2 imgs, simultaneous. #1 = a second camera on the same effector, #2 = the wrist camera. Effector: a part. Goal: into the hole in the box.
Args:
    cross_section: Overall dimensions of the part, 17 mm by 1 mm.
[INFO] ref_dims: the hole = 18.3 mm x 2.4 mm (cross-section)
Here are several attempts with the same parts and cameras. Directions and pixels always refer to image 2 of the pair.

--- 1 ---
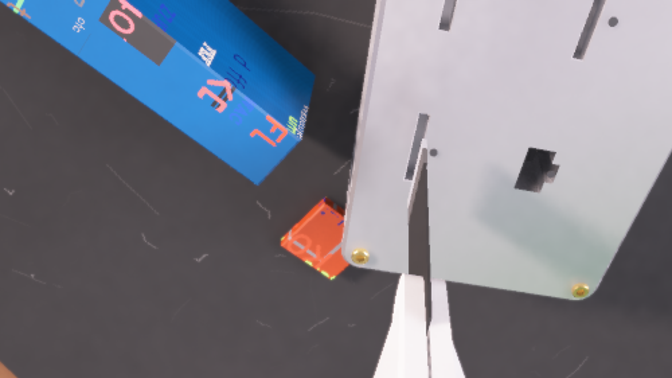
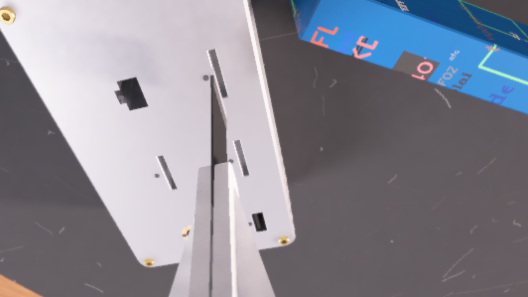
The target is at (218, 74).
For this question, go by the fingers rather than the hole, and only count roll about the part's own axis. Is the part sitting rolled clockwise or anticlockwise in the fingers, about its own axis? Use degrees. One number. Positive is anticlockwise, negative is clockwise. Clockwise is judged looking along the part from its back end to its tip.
0

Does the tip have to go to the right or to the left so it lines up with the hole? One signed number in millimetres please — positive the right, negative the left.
0.0
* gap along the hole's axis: 9.8 mm

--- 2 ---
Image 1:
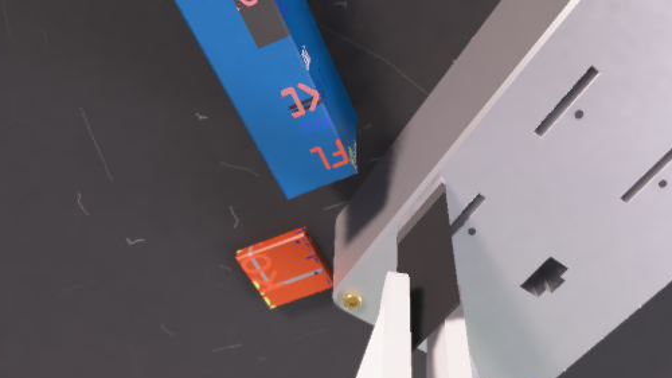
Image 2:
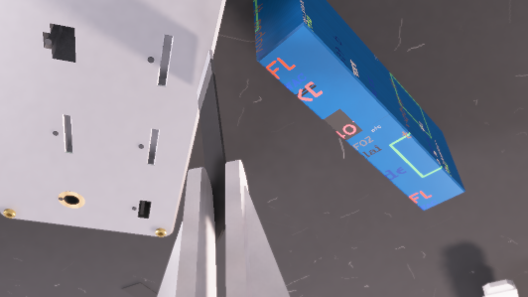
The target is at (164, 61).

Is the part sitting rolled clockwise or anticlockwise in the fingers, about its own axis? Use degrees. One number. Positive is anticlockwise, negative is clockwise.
-28

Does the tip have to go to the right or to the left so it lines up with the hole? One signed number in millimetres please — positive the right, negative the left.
-12.4
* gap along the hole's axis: 1.9 mm

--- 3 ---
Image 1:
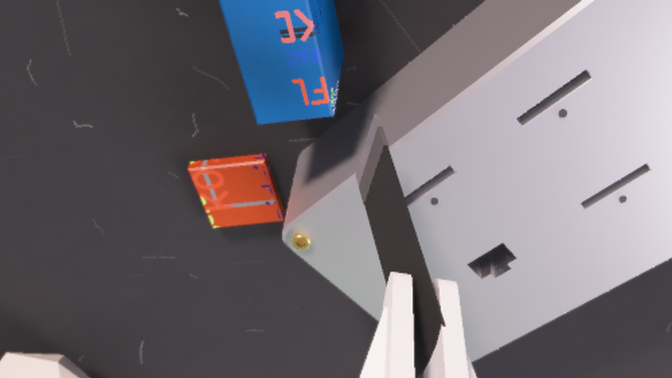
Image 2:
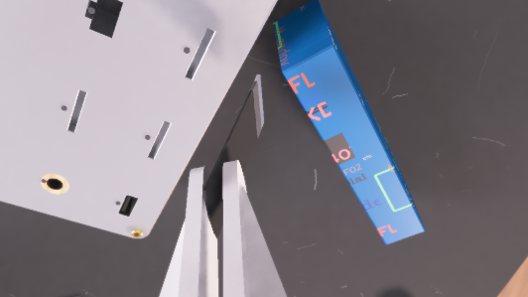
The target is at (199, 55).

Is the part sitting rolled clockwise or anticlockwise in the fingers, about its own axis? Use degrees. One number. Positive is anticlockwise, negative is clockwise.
-6

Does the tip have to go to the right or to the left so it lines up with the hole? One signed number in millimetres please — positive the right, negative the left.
-19.0
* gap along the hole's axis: 9.4 mm
